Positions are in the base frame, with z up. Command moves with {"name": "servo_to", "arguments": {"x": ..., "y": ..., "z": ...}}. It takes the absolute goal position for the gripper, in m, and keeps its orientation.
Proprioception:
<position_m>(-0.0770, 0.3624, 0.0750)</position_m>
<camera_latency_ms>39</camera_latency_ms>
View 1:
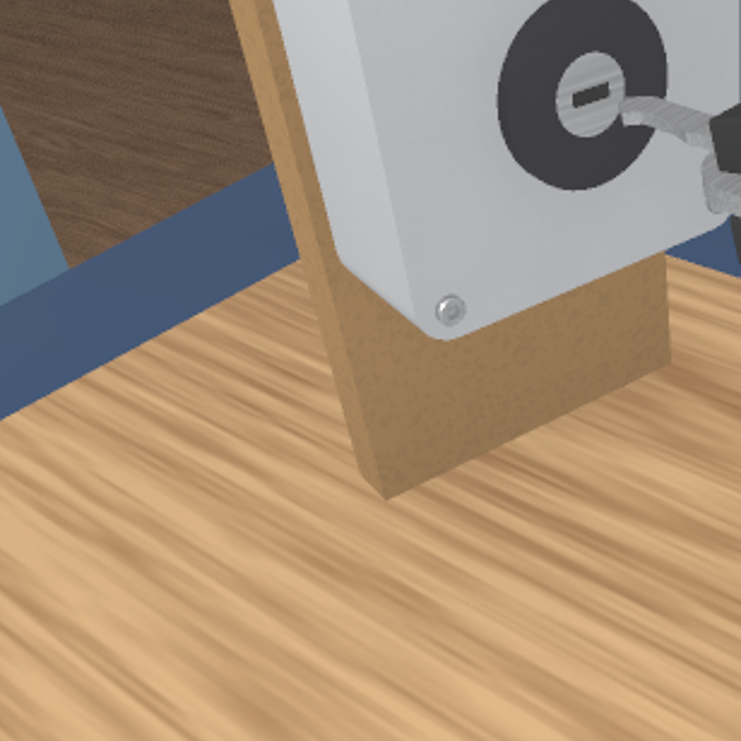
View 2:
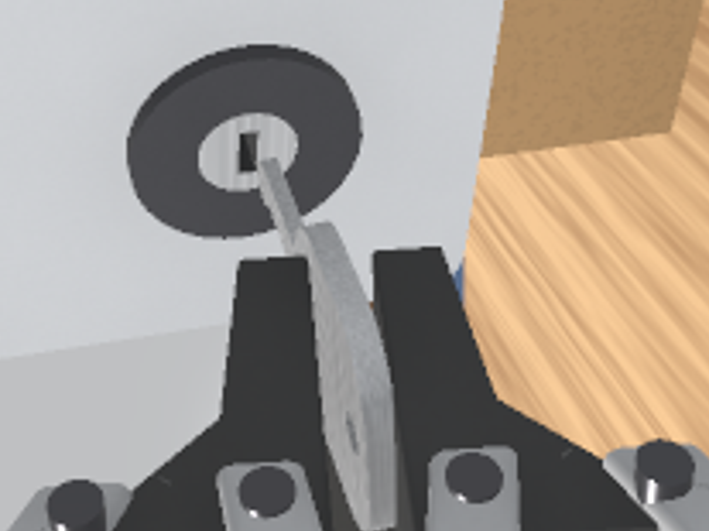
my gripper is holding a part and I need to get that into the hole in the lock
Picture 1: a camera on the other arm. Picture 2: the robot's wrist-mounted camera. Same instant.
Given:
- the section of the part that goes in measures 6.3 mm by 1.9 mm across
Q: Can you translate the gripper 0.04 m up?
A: {"name": "servo_to", "arguments": {"x": -0.0770, "y": 0.3624, "z": 0.1150}}
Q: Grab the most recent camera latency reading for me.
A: 39 ms
